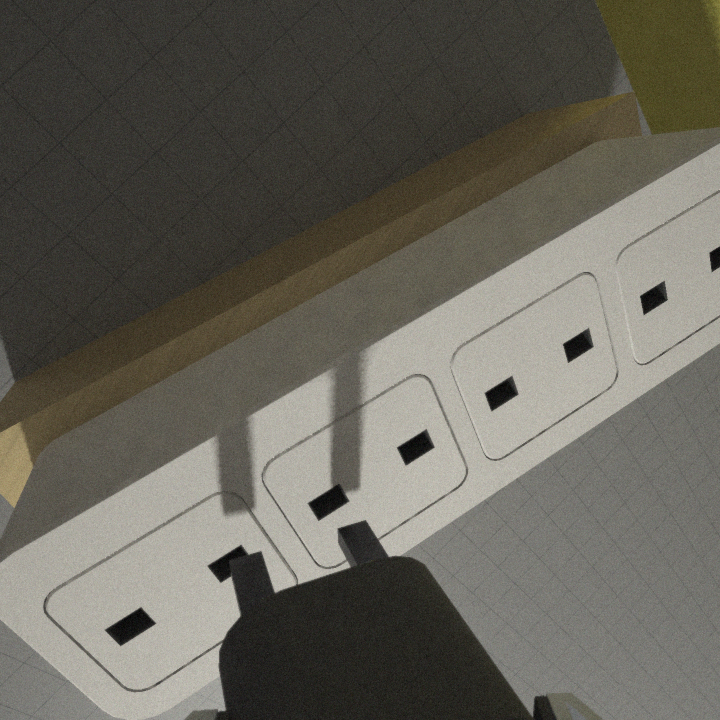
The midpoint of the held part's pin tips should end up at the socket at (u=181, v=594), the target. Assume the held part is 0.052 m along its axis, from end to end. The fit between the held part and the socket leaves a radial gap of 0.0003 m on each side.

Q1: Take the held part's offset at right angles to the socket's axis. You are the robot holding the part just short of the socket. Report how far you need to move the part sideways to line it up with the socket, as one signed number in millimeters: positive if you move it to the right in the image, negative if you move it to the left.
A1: -24.2 mm

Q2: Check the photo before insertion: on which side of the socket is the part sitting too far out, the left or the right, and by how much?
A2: The right, 24.2 mm

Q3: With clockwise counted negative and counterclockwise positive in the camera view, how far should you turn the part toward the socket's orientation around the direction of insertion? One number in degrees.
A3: +21.7°

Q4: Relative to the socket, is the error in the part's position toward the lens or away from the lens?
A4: Toward the lens

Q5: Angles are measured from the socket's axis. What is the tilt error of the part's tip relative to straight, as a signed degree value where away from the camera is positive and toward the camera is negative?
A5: -3.8°

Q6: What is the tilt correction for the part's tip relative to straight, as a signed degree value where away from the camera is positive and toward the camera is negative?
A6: +3.8°

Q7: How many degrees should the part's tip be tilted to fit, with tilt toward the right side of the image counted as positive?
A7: 1.7°

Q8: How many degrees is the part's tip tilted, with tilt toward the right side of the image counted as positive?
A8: -1.7°
